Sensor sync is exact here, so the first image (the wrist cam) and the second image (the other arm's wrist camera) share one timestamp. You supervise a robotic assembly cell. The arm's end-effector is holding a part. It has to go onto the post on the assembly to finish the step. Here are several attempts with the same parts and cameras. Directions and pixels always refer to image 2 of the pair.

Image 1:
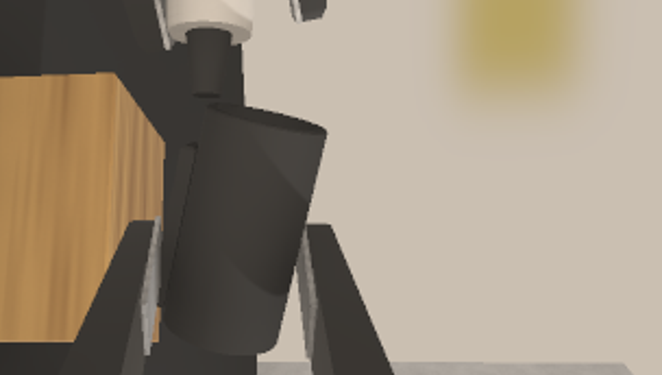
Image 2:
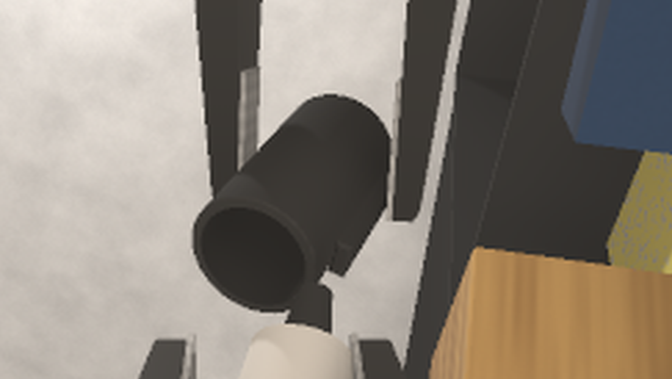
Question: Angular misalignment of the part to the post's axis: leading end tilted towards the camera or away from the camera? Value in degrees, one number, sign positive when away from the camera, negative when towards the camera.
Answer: -15
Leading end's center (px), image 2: [252, 257]
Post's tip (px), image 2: [316, 291]
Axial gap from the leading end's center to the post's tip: 0.34 cm

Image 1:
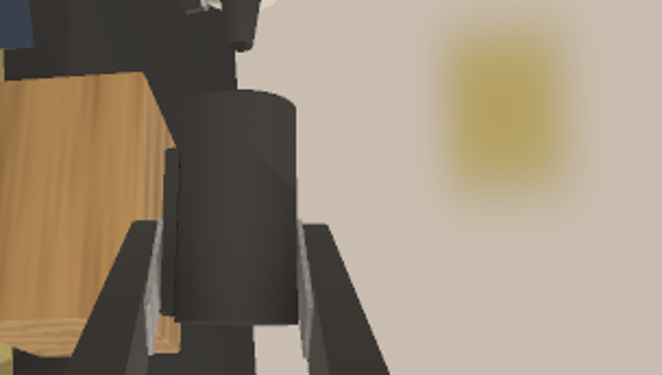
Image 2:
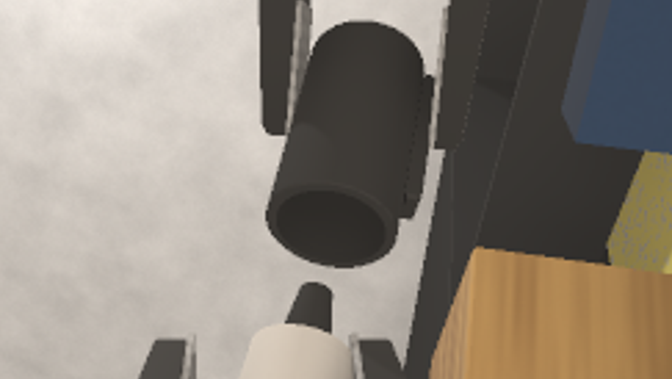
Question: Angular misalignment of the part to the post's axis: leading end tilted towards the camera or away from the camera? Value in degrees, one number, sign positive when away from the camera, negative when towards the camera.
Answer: 0
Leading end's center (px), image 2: [330, 228]
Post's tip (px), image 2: [316, 291]
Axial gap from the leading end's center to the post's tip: 1.12 cm
